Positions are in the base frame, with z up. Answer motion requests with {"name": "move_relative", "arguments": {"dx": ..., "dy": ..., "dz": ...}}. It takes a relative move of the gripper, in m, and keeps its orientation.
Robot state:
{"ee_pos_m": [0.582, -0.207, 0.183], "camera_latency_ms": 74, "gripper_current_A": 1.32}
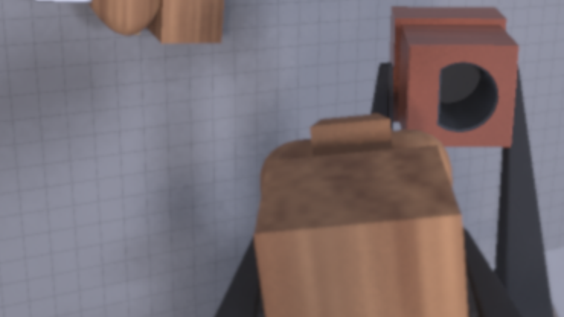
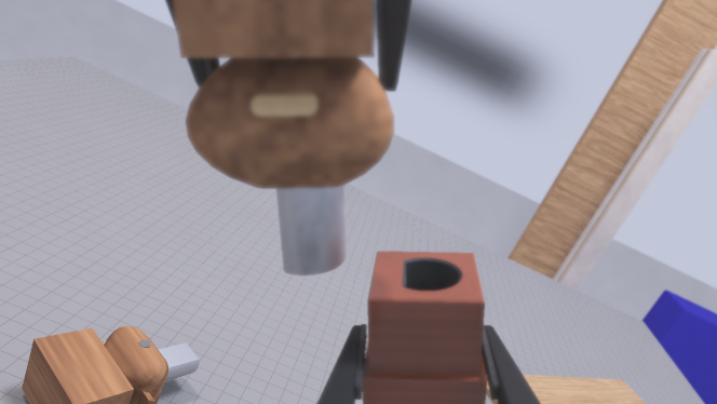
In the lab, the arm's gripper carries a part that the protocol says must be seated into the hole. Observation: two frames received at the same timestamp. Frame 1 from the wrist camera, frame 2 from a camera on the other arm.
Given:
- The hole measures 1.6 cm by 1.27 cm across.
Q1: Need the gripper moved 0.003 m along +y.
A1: {"name": "move_relative", "arguments": {"dx": 0.000, "dy": 0.003, "dz": 0.000}}
